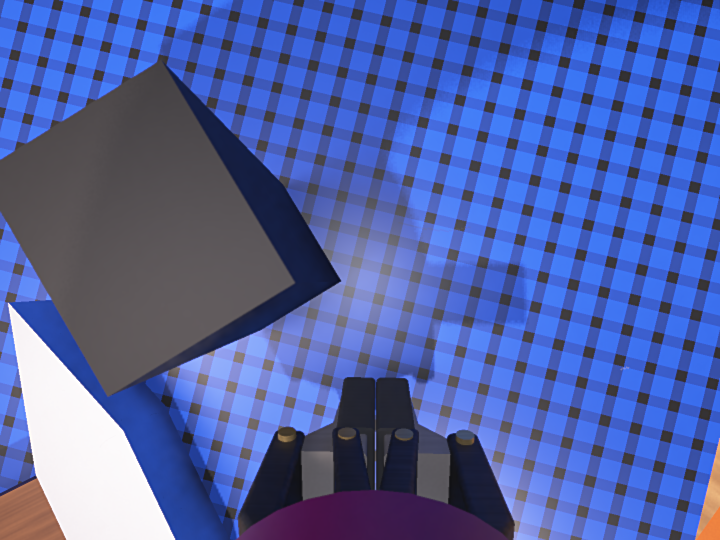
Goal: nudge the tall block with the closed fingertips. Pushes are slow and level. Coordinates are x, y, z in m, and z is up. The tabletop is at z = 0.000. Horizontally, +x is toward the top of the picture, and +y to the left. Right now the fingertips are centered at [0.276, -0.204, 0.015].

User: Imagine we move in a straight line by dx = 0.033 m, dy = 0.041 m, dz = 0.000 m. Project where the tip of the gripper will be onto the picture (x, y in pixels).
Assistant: [251, 309]

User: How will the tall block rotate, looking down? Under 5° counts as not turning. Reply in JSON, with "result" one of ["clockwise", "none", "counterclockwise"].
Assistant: {"result": "clockwise"}

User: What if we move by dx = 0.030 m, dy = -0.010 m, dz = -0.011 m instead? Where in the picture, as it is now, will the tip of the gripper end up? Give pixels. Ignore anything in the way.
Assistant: [404, 316]

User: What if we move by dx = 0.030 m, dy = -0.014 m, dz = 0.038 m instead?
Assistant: [432, 328]

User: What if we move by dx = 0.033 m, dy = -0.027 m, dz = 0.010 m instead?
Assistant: [465, 311]
